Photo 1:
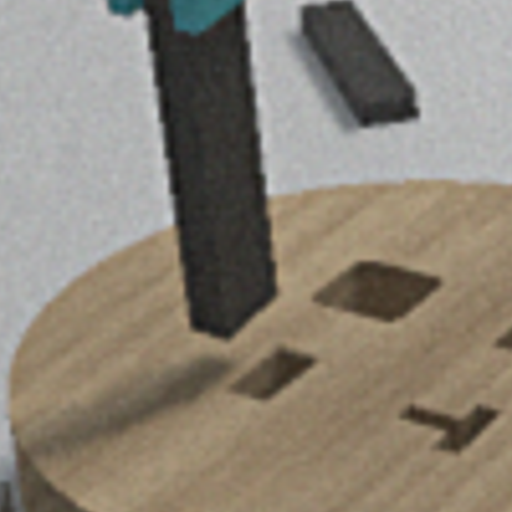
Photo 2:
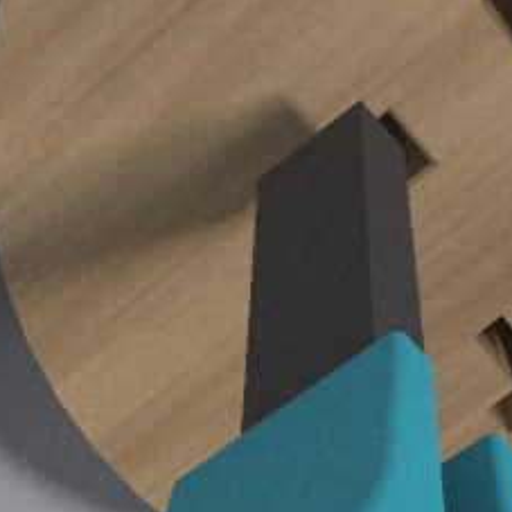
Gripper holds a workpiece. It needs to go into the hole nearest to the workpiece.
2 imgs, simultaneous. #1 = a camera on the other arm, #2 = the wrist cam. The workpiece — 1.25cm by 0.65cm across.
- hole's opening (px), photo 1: (271, 372)
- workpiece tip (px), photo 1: (235, 317)
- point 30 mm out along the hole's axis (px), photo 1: (256, 178)
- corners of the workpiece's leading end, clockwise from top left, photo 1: (198, 333), (243, 292), (272, 301), (227, 342)
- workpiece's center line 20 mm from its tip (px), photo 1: (219, 196)
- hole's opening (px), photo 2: (359, 180)
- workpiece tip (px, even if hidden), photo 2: (330, 160)
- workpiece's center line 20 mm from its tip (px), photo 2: (332, 264)
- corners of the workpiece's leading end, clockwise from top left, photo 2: (269, 175), (359, 107), (392, 144), (302, 211)
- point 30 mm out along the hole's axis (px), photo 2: (389, 306)
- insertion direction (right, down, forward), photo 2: [-0.06, -0.50, 0.86]
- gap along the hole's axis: 7 mm
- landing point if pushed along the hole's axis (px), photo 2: (325, 135)
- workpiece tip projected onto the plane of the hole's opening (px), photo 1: (239, 361)
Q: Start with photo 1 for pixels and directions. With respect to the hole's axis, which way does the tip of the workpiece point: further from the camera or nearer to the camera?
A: further
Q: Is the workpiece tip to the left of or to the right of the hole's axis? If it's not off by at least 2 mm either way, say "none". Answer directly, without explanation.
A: left
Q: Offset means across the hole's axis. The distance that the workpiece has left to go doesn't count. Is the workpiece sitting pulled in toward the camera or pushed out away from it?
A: Pushed out away from the camera, 4 mm.
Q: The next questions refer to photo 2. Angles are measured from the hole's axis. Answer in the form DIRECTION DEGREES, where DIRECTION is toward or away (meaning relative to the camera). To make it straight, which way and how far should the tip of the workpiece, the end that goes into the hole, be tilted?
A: away 5.0
